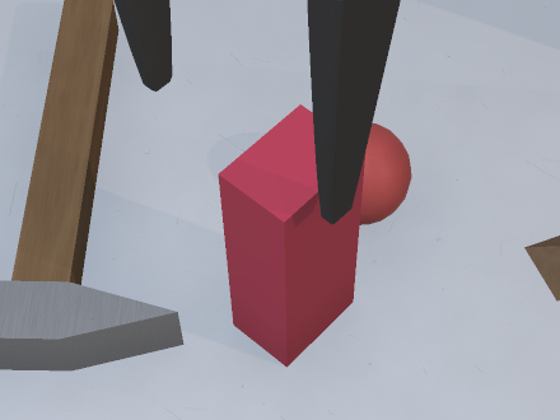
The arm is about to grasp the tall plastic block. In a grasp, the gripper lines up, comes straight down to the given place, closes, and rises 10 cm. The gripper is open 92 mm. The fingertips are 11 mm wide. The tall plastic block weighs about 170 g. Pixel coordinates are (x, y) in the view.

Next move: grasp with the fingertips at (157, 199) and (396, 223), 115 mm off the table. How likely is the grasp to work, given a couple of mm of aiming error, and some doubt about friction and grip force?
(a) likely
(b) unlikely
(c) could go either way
b
